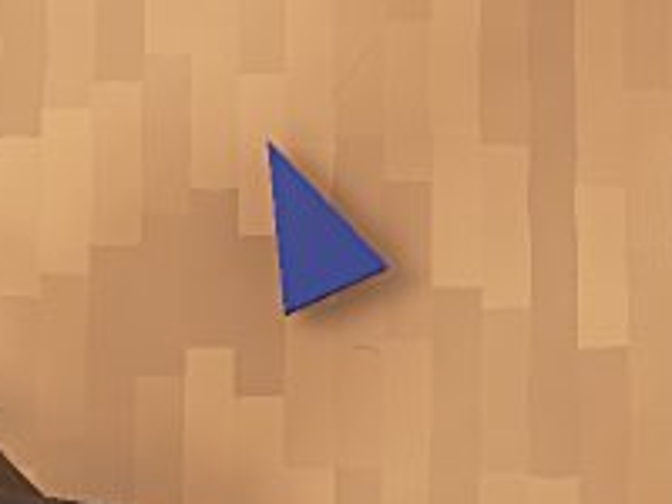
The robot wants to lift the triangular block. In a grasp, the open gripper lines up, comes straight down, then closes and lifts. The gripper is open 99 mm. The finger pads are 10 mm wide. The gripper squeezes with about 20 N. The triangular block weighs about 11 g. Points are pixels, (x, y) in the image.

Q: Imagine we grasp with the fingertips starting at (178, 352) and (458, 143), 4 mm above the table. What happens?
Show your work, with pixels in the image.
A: Way in: clear.
The fingers overlap it by 13 mm from their tips.
Width at the pads: 25 mm
Once gripped, the pads press on it about 20° from head-on.
Weight: about 11 g
Center of mass: (313, 241), 2 mm horizontally from the middle of where it's gripped
The pads can hold that.
Answer: It's held firmly, and lifts cleanly.
